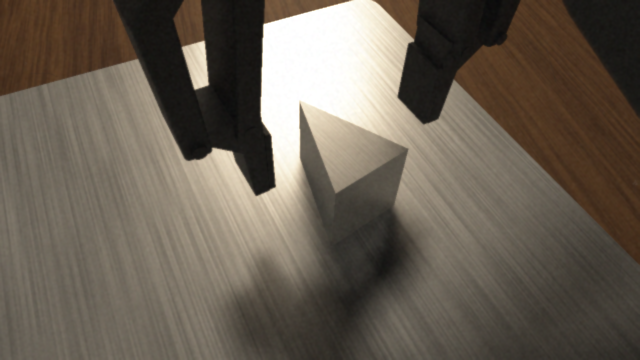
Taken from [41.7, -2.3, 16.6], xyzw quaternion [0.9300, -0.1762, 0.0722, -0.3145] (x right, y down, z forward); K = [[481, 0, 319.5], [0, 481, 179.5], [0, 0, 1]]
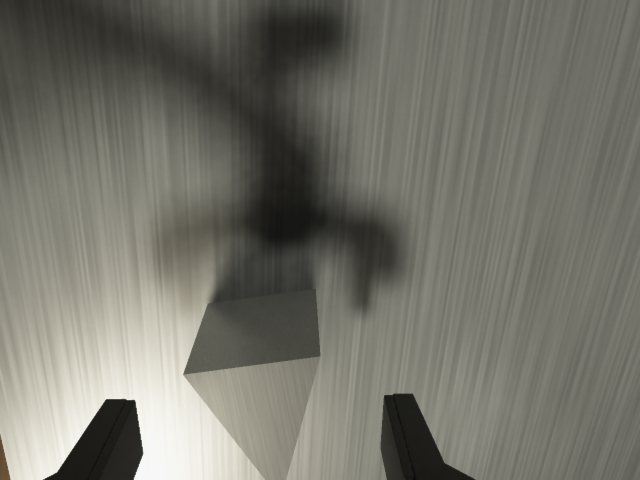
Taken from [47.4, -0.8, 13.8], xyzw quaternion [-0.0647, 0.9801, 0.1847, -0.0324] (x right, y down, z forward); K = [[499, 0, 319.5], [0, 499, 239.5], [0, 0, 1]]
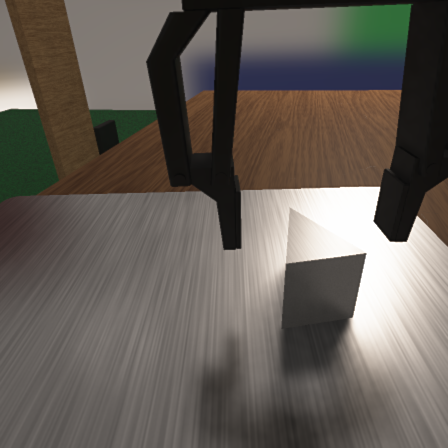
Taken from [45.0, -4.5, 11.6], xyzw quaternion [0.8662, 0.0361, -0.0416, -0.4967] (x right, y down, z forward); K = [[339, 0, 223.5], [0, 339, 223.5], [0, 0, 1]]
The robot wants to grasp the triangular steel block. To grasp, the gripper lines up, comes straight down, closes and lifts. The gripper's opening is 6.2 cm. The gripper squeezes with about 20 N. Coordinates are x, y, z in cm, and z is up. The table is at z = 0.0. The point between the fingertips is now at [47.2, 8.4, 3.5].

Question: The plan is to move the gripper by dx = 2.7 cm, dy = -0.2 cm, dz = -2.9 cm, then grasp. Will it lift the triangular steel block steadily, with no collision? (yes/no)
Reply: no

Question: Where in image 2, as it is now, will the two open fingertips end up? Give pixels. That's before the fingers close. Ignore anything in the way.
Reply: [76, 346] and [281, 343]

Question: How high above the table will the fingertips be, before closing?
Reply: 0.6 cm
